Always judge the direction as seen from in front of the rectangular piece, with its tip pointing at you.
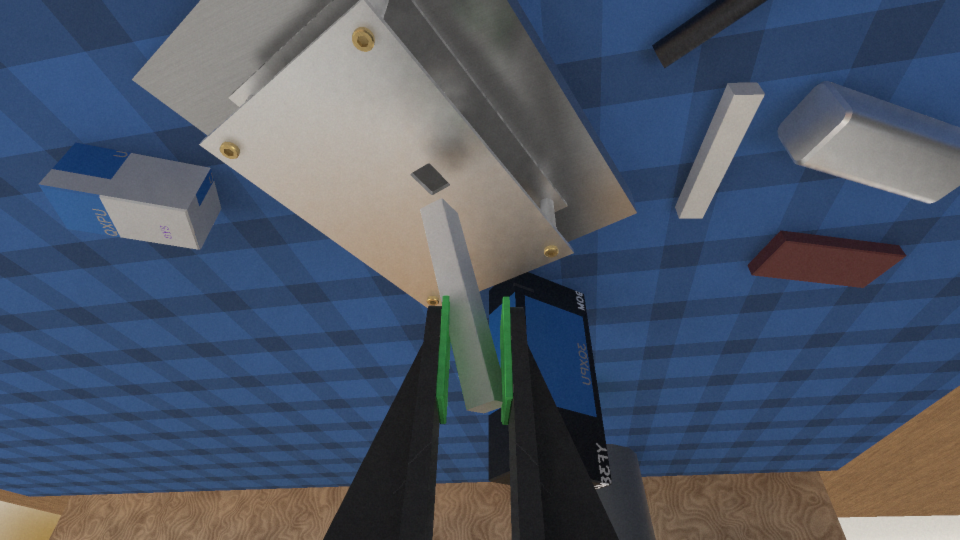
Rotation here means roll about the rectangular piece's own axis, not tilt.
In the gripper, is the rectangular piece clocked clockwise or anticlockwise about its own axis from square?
clockwise
